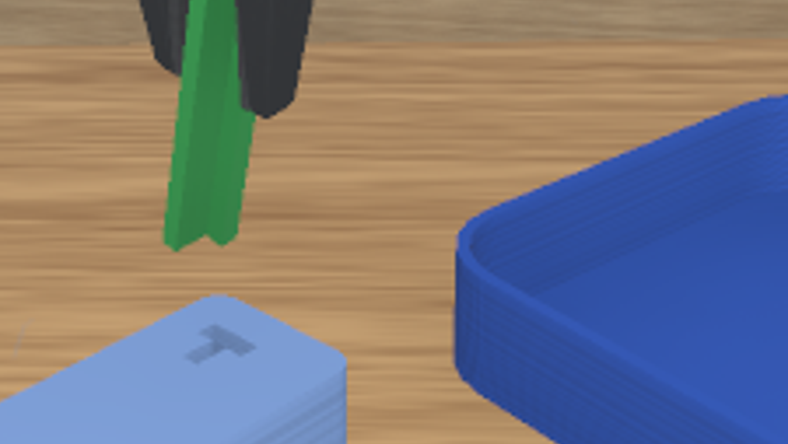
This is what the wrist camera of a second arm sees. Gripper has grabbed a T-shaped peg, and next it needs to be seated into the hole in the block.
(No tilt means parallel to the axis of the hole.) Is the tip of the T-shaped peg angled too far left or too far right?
Too far left
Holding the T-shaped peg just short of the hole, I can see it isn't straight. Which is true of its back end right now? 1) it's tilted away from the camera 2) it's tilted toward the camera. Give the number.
2
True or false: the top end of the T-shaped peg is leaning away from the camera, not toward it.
False
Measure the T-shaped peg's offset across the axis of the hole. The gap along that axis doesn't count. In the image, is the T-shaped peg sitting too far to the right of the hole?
No
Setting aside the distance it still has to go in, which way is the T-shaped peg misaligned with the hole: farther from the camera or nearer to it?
Farther
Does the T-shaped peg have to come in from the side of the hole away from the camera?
Yes
